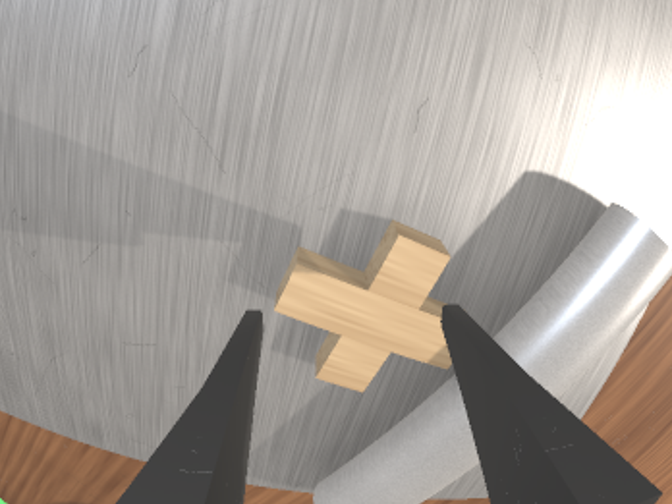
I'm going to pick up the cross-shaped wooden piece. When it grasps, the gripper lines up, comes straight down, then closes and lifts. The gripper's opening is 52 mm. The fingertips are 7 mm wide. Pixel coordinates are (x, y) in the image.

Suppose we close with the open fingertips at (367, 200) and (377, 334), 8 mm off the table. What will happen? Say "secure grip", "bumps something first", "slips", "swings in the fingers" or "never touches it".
bumps something first
